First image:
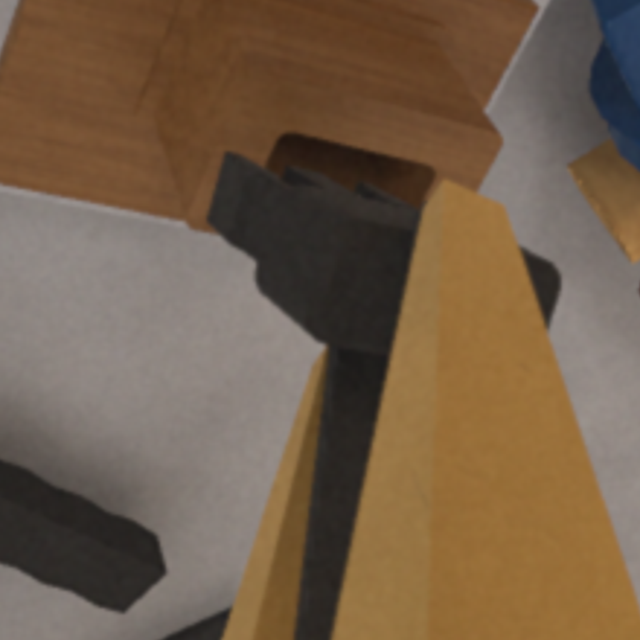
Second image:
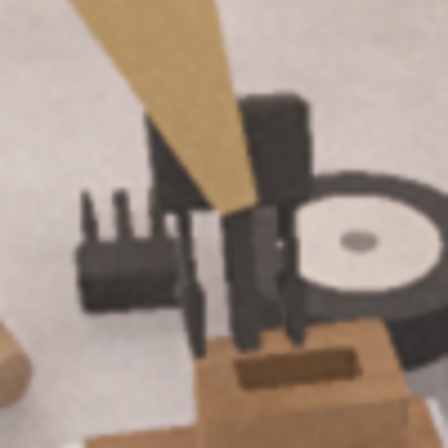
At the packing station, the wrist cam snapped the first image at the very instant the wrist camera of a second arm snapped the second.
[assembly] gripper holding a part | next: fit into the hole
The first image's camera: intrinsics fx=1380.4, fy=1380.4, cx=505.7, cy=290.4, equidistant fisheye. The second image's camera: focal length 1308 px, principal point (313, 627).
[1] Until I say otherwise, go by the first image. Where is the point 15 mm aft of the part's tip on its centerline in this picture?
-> (346, 239)
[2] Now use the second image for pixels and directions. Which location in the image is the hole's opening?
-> (298, 368)
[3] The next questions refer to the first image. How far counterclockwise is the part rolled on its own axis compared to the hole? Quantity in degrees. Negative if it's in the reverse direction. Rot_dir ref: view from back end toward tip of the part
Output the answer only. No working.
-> 0
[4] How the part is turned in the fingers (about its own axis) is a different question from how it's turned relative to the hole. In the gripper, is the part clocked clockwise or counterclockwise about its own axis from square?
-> Clockwise
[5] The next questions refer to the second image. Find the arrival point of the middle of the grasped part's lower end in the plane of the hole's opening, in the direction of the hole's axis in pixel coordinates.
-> (246, 377)
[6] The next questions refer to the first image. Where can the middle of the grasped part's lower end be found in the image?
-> (290, 202)
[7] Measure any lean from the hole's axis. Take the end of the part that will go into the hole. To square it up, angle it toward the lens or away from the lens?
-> Toward the lens
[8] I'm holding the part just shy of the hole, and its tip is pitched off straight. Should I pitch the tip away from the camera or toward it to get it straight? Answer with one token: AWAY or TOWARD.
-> TOWARD
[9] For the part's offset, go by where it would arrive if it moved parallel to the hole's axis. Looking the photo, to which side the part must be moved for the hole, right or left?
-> Right
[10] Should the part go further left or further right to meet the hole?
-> right
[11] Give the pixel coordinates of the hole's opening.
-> (347, 180)
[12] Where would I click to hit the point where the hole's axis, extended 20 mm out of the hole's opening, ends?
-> (402, 289)
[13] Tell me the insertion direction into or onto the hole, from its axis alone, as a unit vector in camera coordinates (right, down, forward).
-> [-0.36, -0.61, 0.71]
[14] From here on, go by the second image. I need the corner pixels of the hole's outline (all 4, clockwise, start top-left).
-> (231, 359), (353, 345), (365, 378), (240, 392)
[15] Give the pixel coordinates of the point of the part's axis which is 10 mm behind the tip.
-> (240, 281)
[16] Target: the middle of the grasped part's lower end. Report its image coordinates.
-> (246, 345)
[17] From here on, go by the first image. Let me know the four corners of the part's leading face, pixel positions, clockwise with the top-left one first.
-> (225, 150), (372, 184), (352, 252), (205, 222)
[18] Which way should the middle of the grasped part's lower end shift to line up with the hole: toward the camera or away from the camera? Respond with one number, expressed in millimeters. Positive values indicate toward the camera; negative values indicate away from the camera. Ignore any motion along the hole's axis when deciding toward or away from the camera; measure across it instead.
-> -5.3
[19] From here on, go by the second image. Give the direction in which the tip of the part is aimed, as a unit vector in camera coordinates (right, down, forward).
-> [0.05, 0.87, 0.50]
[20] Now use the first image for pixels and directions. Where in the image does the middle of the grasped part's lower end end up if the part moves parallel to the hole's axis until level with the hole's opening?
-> (276, 170)
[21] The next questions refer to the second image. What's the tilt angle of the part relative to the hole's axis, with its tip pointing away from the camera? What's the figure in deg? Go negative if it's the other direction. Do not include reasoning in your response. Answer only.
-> -20
